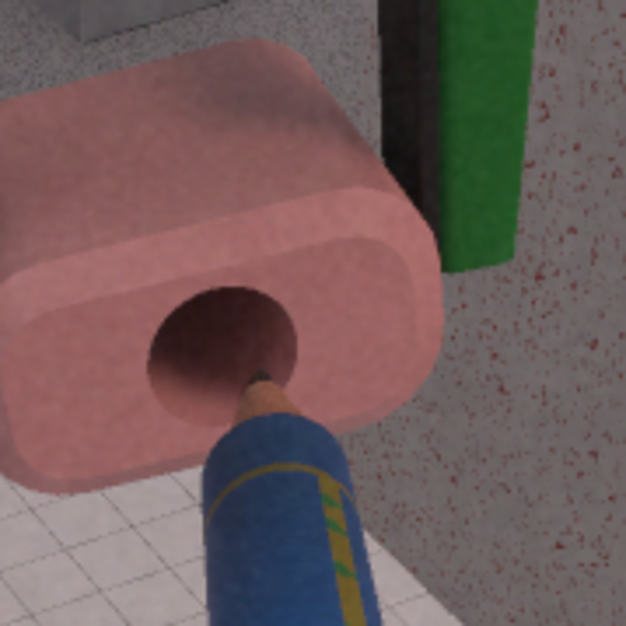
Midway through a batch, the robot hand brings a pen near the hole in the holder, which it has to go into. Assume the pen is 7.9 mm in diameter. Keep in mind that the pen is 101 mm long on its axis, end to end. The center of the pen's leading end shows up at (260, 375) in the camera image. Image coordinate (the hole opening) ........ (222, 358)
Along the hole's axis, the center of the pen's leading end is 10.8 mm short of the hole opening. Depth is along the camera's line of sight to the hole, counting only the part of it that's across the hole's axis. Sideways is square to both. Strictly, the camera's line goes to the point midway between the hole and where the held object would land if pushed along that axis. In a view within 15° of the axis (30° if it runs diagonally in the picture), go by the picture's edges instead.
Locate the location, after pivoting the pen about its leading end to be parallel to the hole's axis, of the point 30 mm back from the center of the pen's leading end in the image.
(380, 623)
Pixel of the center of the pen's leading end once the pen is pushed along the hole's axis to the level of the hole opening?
(226, 306)
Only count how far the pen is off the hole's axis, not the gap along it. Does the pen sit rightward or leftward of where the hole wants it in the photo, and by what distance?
Rightward, 1.6 mm
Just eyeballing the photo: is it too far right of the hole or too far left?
It's too far right.
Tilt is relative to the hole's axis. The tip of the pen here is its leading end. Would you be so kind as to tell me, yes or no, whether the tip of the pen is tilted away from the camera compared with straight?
Yes
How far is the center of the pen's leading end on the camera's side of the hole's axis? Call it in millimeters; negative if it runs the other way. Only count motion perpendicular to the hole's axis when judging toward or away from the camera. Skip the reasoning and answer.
3.2
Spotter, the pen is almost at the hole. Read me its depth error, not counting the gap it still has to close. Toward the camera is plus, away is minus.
+3.2 mm
